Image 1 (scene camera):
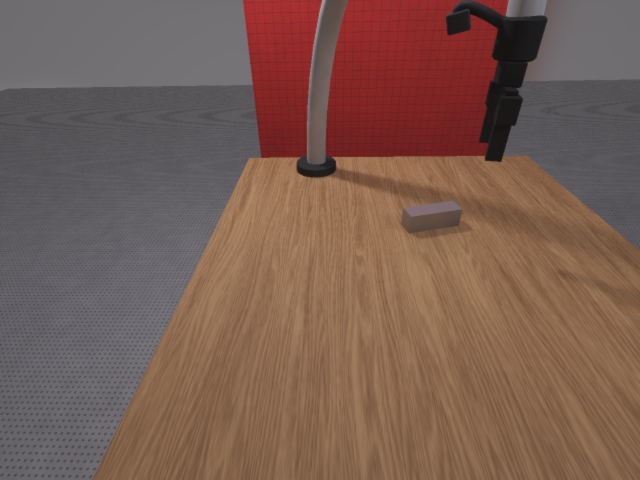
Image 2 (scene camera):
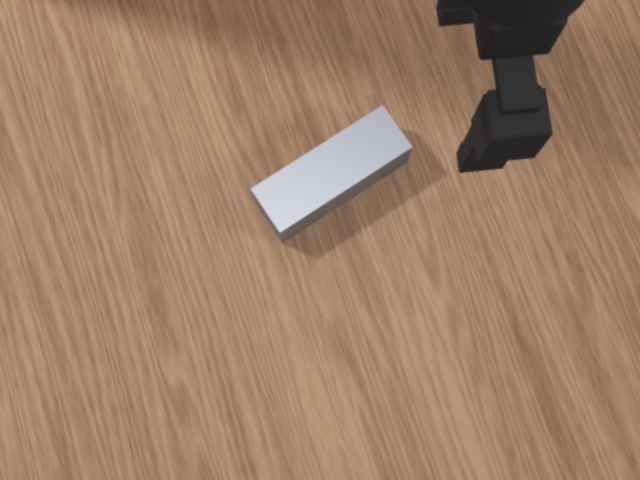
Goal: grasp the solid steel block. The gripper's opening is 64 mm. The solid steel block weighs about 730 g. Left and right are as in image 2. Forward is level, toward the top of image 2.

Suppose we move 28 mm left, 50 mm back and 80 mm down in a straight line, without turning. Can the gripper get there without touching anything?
Yes.
